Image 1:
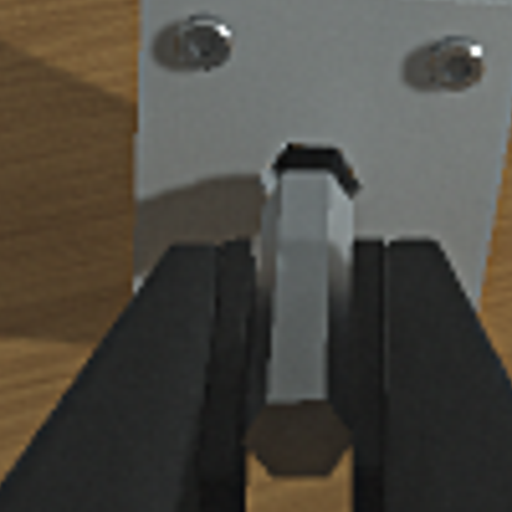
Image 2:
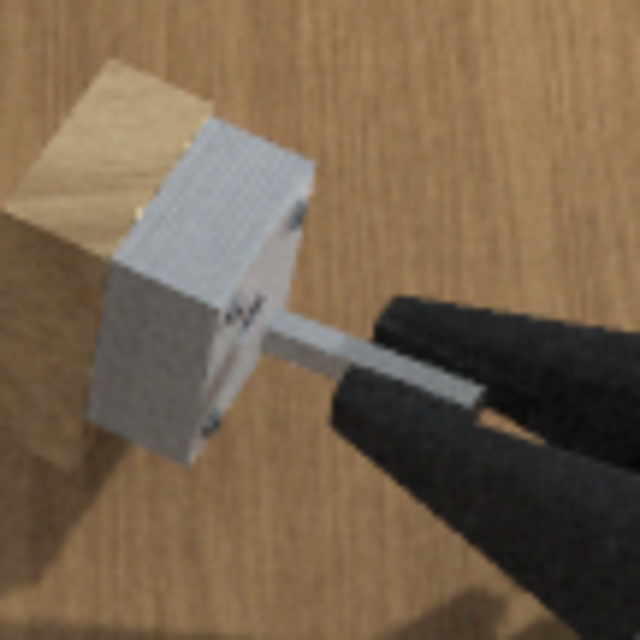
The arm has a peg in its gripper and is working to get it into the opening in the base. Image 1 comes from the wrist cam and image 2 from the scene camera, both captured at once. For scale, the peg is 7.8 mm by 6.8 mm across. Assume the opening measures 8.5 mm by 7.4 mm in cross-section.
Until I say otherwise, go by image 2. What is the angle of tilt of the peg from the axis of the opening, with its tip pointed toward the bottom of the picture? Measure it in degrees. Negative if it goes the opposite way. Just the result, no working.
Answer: 4
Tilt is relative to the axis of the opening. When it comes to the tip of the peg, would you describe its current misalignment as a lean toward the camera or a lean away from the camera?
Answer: Away
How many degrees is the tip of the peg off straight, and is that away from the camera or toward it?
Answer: 5°, away from the camera
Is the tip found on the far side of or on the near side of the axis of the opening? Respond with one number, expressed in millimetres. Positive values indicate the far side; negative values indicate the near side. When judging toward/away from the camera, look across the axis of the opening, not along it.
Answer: -0.1
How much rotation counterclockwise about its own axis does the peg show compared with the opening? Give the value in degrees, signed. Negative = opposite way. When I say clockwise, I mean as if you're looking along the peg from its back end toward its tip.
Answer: 7
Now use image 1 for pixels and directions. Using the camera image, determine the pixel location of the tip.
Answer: x=308, y=206
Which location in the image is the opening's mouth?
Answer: x=309, y=183
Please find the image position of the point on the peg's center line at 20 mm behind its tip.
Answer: x=302, y=336
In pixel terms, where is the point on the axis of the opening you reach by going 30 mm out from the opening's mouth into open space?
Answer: x=297, y=416
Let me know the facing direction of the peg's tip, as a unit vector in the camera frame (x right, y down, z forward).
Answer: [0.01, -0.43, 0.90]
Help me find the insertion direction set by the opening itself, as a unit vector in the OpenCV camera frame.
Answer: [0.02, -0.52, 0.85]
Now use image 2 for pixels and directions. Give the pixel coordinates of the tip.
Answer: x=271, y=330
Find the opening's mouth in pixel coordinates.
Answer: x=249, y=320
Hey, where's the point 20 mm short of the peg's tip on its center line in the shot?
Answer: x=396, y=378
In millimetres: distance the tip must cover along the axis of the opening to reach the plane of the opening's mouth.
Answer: 3.6 mm
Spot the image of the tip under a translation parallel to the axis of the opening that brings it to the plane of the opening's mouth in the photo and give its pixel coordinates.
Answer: x=249, y=320
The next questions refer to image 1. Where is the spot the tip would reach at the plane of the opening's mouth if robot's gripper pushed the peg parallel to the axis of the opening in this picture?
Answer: x=309, y=182
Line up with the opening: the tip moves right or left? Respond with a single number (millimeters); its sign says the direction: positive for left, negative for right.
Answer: 0.0
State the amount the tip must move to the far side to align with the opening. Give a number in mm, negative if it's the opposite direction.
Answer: 0.1
